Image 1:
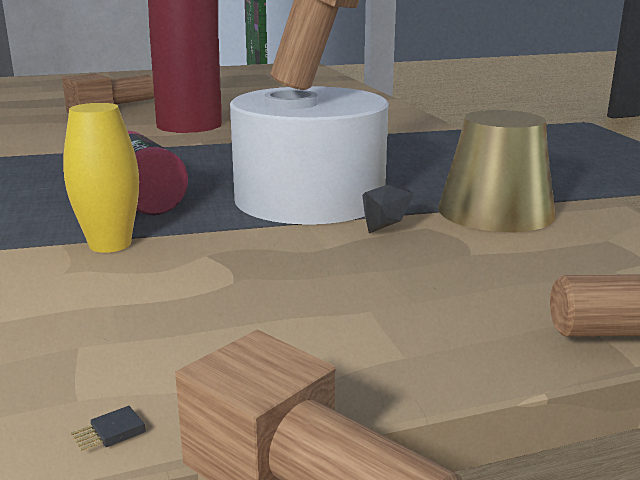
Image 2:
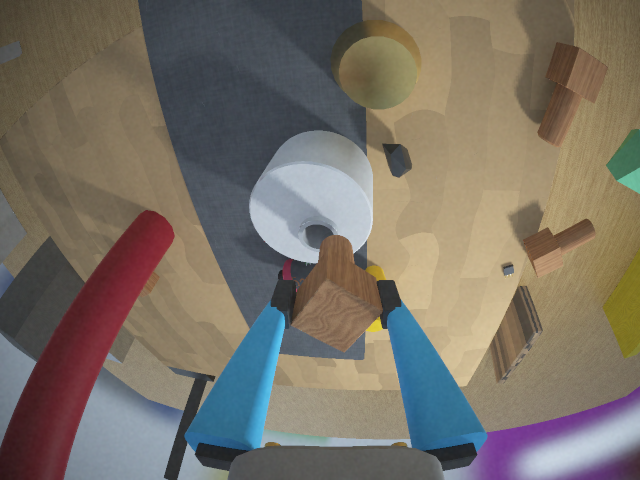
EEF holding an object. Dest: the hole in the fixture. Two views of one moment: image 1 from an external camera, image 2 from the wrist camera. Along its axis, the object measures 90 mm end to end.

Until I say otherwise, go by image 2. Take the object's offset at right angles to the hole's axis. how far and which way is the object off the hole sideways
15.8 mm right

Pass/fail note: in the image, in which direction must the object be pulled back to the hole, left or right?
Left

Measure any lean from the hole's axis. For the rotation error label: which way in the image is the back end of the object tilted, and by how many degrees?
Right, 3°

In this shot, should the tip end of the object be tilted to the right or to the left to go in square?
It should be tilted to the right.

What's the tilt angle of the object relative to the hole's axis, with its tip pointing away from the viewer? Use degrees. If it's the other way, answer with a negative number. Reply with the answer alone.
19

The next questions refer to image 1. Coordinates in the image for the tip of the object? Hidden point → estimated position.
(289, 82)

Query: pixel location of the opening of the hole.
(290, 94)

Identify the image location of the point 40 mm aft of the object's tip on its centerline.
(311, 18)

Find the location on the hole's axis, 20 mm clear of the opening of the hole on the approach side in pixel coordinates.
(290, 62)

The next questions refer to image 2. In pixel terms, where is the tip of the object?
(336, 249)

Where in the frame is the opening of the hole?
(318, 237)

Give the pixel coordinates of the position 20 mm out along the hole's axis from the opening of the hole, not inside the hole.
(314, 254)

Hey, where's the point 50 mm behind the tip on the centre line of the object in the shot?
(336, 281)

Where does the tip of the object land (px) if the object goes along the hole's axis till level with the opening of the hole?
(337, 240)

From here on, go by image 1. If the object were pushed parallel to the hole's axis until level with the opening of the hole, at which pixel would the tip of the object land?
(290, 99)

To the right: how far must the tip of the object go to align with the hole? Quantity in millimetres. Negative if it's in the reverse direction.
0.5
